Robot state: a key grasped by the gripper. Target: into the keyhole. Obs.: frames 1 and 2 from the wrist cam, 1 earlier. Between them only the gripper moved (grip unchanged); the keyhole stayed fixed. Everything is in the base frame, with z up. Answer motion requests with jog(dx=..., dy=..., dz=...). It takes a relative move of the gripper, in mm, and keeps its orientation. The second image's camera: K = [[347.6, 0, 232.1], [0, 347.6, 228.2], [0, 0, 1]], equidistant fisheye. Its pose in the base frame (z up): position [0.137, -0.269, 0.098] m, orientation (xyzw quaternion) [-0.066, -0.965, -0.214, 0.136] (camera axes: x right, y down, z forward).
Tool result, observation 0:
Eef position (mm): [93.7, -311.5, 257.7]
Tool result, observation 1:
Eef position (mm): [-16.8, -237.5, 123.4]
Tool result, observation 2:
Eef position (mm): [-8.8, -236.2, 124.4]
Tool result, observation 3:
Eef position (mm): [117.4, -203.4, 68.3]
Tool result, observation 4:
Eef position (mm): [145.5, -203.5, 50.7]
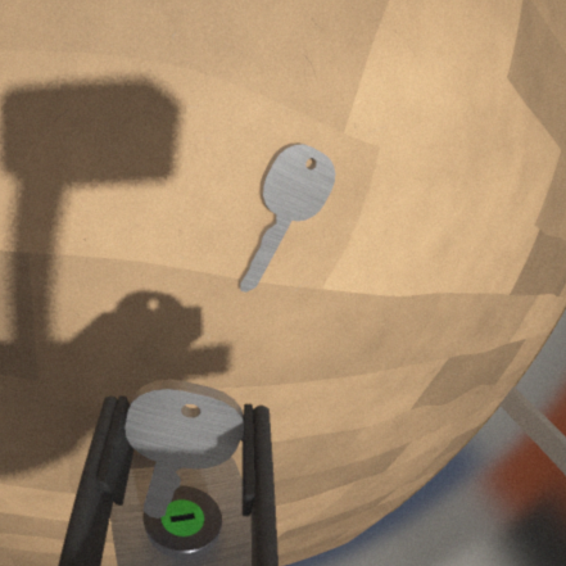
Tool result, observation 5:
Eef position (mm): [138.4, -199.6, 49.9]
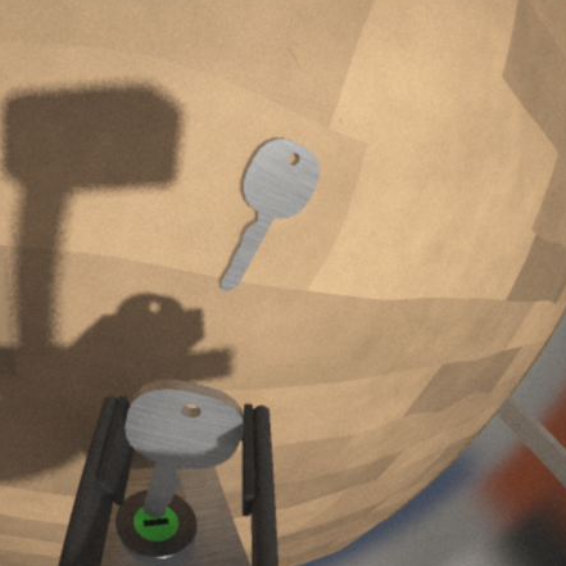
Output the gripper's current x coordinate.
138.4 mm

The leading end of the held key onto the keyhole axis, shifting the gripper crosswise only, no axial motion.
jog(dx=0.0, dy=0.0, dz=0.1)

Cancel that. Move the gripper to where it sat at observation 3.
jog(dx=-21.0, dy=-3.8, dz=18.4)

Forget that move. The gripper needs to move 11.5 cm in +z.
jog(dx=0.0, dy=0.0, dz=115.0)
